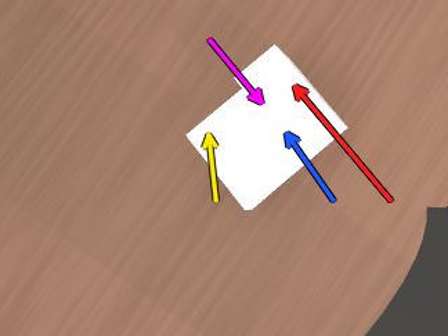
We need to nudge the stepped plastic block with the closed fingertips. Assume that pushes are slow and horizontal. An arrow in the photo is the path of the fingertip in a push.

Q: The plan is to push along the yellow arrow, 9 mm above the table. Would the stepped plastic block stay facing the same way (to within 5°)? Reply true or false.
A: false
